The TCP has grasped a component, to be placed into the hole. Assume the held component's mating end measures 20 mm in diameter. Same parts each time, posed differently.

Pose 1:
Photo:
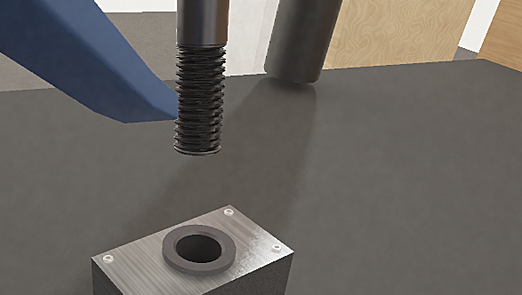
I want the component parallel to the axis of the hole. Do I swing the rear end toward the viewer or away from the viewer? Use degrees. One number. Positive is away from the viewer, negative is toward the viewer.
-10.5

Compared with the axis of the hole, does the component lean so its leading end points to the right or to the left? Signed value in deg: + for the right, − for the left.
+2.4
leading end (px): (197, 149)
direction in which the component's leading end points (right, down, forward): [0.00, 0.91, 0.42]

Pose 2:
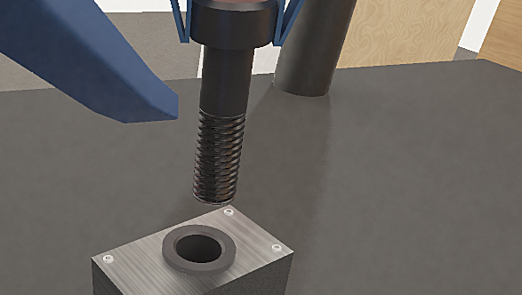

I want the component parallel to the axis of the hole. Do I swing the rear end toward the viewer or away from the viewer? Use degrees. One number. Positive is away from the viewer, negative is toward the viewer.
0.0

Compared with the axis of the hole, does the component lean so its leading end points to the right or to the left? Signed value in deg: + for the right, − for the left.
0.0
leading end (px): (213, 194)
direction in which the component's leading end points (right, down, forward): [-0.01, 0.82, 0.58]

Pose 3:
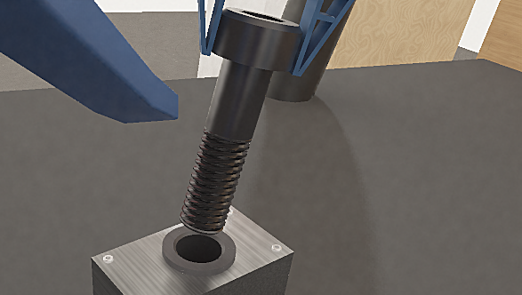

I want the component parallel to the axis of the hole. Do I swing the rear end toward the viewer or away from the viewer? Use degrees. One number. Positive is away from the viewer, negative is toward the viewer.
-9.5

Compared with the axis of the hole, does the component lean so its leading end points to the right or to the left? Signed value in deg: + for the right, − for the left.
-9.9
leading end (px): (201, 223)
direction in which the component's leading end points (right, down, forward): [-0.21, 0.87, 0.45]

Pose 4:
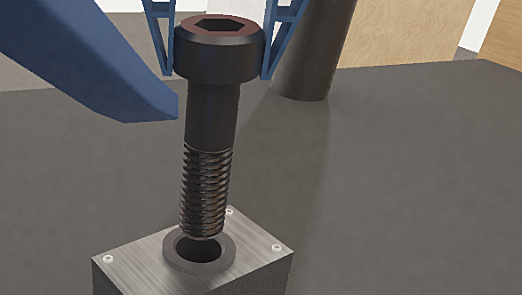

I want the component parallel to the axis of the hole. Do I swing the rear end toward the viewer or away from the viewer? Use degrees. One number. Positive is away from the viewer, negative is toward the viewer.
0.0

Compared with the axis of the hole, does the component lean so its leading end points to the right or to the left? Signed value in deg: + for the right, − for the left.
0.0
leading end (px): (200, 227)
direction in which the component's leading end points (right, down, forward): [-0.01, 0.82, 0.58]

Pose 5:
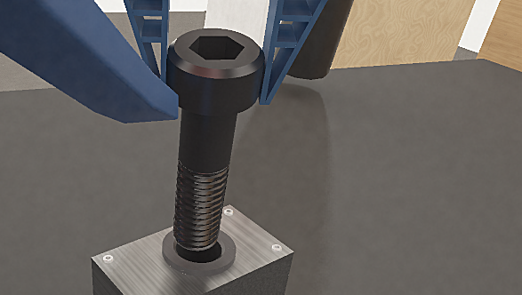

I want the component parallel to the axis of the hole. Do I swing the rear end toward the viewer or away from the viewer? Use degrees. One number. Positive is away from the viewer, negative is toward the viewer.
+9.3

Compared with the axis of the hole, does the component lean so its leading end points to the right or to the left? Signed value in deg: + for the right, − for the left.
-1.0
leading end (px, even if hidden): (195, 234)
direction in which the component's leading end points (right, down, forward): [-0.01, 0.71, 0.70]

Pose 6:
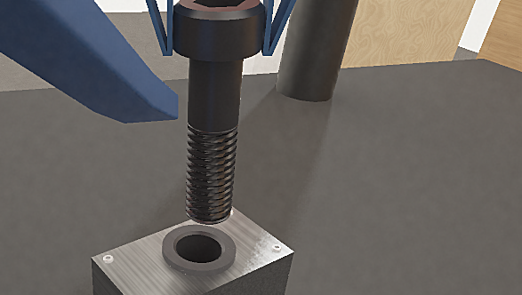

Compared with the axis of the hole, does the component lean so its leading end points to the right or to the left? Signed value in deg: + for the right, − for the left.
+2.3
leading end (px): (208, 212)
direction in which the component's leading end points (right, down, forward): [0.03, 0.82, 0.58]

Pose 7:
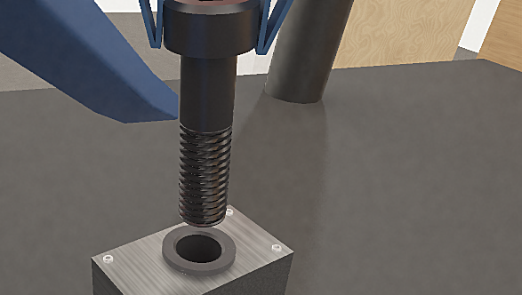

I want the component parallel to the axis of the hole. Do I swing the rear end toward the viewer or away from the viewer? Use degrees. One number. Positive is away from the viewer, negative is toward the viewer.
+1.0

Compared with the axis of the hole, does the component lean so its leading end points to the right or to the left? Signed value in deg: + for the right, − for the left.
+2.4
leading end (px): (202, 214)
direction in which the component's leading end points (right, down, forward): [0.03, 0.81, 0.59]
